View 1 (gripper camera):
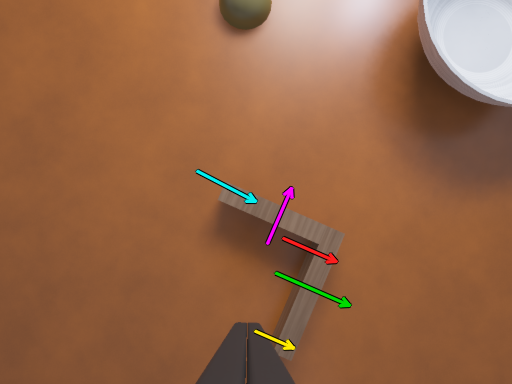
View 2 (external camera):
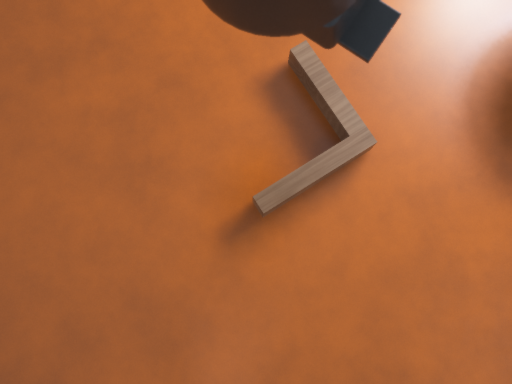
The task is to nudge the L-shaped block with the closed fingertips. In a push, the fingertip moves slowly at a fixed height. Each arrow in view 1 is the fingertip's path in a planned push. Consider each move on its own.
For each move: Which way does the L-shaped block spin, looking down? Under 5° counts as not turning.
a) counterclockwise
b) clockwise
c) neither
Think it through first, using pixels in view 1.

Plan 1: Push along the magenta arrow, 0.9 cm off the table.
Center of mass: [290, 254]
Path: [267, 243] to [291, 188]
Looking along the push, its line passes 2.2 cm left of the center of mass.
Pushing on the left turns it clockwise.
Answer: b

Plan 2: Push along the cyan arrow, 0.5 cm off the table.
Center of mass: [290, 254]
Path: [197, 171] to [255, 201]
Looking along the push, its line passes 2.7 cm left of the center of mass.
Pushing on the left turns it clockwise.
Answer: b
